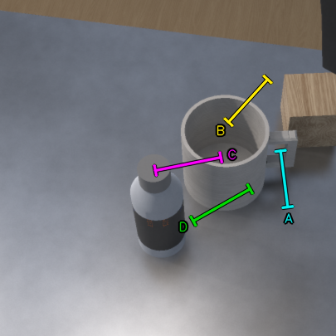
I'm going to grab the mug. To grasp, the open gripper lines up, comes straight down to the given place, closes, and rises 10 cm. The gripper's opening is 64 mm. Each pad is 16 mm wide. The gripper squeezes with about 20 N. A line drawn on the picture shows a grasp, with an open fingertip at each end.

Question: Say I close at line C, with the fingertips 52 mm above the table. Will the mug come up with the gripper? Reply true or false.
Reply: true
